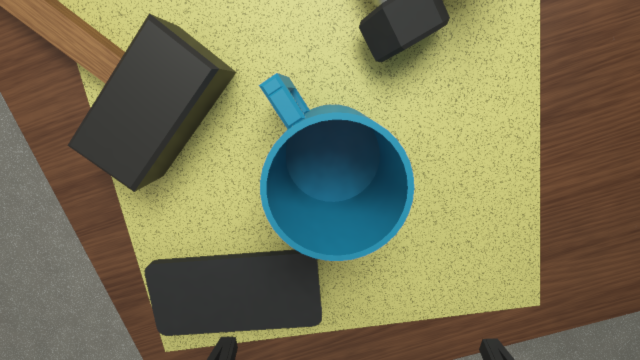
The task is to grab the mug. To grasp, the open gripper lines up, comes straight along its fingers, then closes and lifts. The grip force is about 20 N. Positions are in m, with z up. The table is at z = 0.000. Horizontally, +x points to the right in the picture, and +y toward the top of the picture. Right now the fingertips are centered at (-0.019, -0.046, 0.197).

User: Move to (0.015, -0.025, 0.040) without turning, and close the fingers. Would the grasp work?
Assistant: Yes

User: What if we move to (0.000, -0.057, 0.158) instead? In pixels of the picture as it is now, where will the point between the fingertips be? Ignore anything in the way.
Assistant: (395, 299)

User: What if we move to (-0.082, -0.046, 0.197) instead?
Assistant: (140, 341)
